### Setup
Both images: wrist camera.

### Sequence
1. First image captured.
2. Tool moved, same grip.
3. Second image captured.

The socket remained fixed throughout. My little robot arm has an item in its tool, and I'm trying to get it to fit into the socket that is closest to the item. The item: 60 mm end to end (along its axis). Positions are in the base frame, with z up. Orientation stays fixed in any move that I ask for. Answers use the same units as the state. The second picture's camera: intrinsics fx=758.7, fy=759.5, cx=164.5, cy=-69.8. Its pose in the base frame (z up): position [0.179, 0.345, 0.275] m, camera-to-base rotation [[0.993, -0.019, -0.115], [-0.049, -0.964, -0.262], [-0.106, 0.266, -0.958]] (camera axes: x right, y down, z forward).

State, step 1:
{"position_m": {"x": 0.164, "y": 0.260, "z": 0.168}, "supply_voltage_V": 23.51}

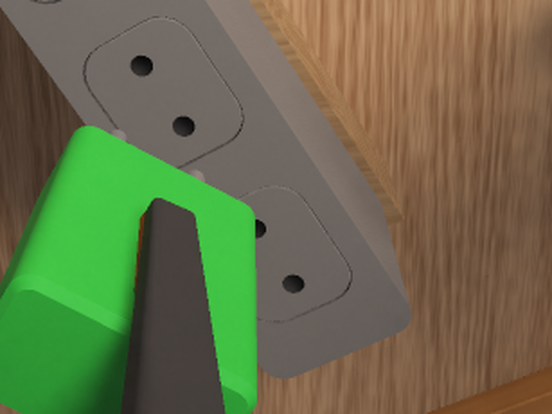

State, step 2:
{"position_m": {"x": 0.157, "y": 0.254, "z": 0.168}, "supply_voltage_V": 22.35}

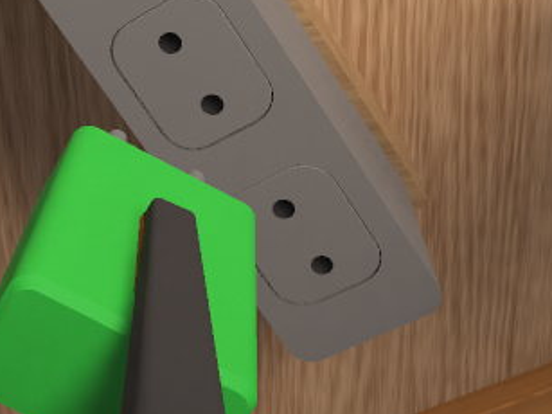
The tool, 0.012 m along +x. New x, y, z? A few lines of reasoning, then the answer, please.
Now at {"x": 0.157, "y": 0.254, "z": 0.168}
Move by {"x": 0.012, "y": 0.000, "z": 0.000}
x: 0.157 + 0.012 = 0.169
y: 0.254 + 0.000 = 0.254
z: 0.168 + 0.000 = 0.168
So: {"x": 0.169, "y": 0.254, "z": 0.168}
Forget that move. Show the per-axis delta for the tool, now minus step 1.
{"x": -0.007, "y": -0.006, "z": 0.000}
